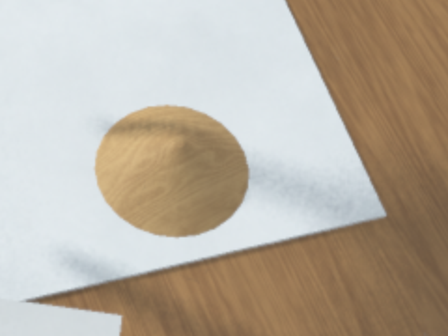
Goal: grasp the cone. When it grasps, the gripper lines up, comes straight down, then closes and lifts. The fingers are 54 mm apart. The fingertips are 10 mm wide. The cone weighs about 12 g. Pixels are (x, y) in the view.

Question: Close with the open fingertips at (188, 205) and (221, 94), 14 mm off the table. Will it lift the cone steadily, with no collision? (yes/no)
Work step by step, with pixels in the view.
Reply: Way in: clear.
The fingers overlap it by 3 mm from their tips.
They meet a corner or a slope.
That's too steep for friction to hold.
Answer: no
